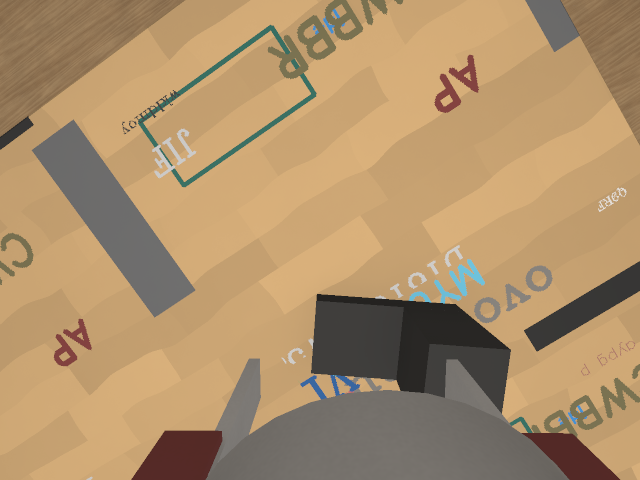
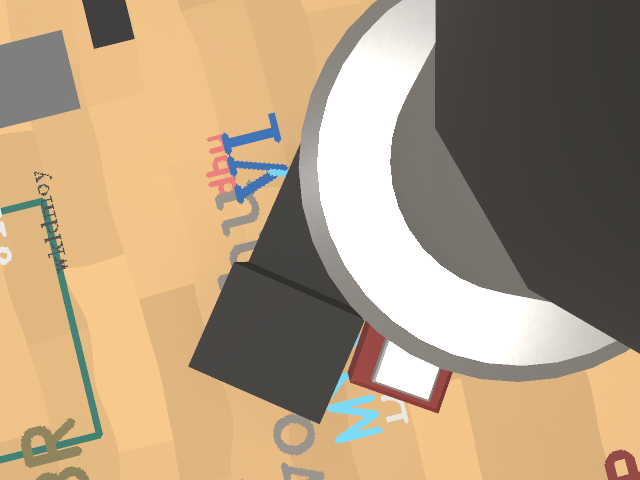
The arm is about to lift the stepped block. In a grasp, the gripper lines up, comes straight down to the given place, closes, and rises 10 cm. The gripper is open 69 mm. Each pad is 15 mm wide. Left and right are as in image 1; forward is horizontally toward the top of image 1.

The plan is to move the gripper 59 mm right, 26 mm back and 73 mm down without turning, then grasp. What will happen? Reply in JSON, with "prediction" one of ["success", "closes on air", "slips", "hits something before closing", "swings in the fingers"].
{"prediction": "success"}

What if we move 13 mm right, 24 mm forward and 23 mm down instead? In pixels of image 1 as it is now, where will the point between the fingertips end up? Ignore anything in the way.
(378, 299)

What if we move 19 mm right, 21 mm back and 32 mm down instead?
(386, 385)

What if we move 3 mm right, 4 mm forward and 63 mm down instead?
(348, 313)

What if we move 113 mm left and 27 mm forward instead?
(49, 304)

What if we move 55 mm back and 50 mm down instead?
(344, 426)

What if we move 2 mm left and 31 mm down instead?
(343, 344)

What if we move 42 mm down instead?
(346, 334)

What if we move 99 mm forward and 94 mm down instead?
(342, 144)
